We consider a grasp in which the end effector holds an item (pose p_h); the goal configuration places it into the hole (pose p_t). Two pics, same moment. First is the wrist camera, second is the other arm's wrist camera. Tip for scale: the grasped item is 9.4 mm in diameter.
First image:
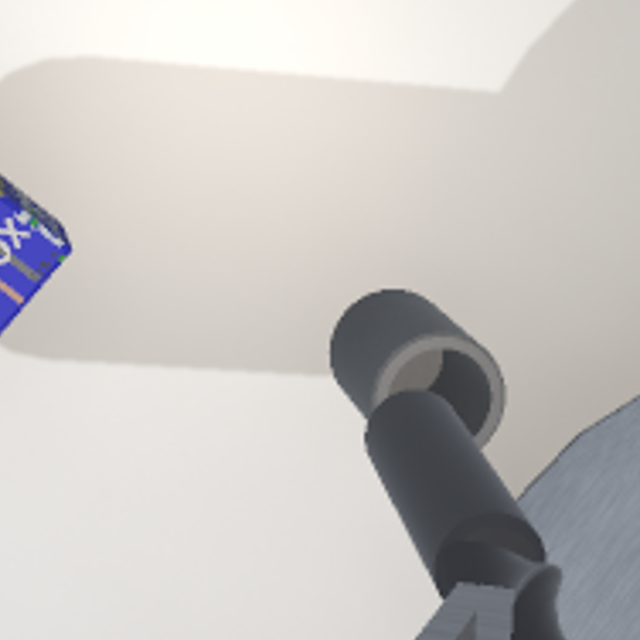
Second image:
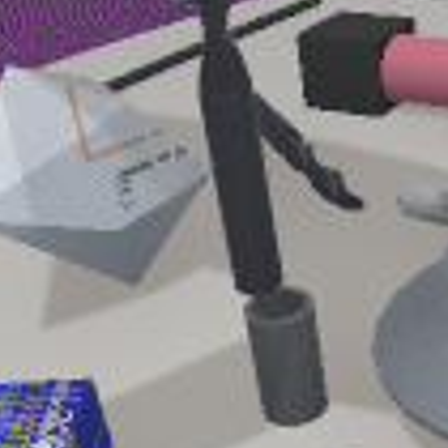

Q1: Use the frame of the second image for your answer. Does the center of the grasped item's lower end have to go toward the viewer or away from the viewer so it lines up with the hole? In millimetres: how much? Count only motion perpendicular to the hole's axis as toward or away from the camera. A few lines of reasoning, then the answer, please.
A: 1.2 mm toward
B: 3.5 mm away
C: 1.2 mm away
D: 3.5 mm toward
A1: The second image: leading end at (259, 285), hole at (278, 304)
The first image: leading end at (411, 433), hole at (439, 400)
Let g be the gap along the axis, d the offset away from the second image's camera, and s the offset to the right in the second image
s ≈ -2.9 mm
In the second image it looks 4.0 mm out along the axis: 0.85 g + 0.52 d = 4.0
In the first image it looks -4.2 mm across the axis (right is positive): 0.96 d + 0.28 s = -4.2
Solving: g = 6.9 mm, d = -3.5 mm
Answer: B
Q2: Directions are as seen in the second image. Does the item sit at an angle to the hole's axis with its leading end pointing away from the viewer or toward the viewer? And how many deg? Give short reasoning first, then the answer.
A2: If it were straight, the item would be seen about 60° from end-on
It's seen about 57° from end-on
Its tail end leans 60 - 57 = 3° toward the viewer, so its leading end points away from the viewer
Answer: away, 3°
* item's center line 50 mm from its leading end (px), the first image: (516, 611)
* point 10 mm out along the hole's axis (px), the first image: (462, 423)
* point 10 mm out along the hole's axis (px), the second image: (271, 259)
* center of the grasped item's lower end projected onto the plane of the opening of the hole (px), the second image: (265, 316)
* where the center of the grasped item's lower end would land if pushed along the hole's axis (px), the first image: (397, 417)
